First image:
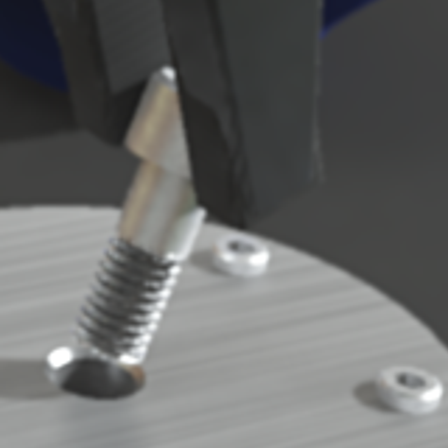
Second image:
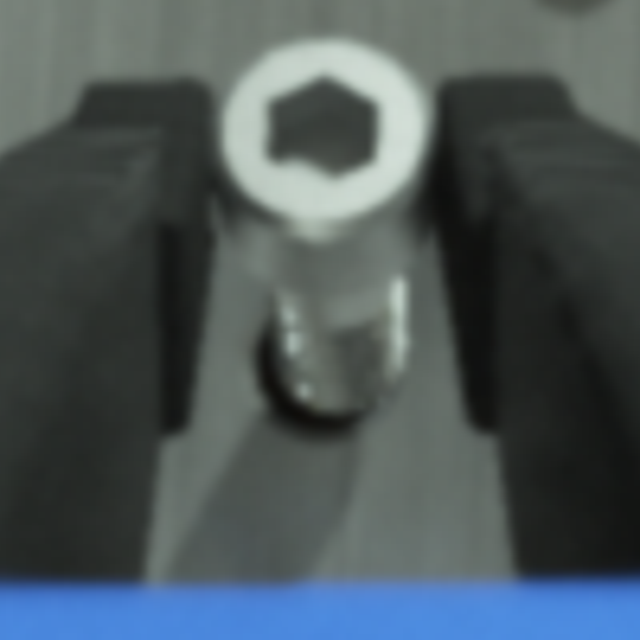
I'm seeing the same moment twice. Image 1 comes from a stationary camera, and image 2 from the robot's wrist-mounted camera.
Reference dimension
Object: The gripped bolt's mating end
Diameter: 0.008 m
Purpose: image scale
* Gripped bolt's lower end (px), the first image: (106, 347)
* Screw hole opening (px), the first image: (95, 373)
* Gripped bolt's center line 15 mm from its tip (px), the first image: (161, 214)
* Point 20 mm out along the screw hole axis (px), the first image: (121, 202)
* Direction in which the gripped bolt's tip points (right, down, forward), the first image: [-0.33, 0.89, 0.31]
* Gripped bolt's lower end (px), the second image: (341, 356)
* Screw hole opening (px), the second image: (322, 360)
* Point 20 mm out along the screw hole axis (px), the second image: (321, 327)
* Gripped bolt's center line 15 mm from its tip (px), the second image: (331, 245)
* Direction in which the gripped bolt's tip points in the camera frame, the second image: [0.06, 0.49, 0.87]
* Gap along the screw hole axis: 0.0038 m
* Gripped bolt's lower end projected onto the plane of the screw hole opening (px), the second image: (341, 362)
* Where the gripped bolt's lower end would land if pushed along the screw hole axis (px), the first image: (101, 378)

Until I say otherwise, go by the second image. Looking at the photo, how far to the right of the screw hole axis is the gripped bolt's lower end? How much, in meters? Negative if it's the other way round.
0.0012

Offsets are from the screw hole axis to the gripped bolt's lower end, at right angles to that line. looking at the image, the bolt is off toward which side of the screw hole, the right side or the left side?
the right side

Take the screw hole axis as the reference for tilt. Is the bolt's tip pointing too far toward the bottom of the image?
Yes

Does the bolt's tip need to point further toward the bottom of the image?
No

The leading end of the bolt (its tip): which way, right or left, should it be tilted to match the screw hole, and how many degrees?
Left, 2°
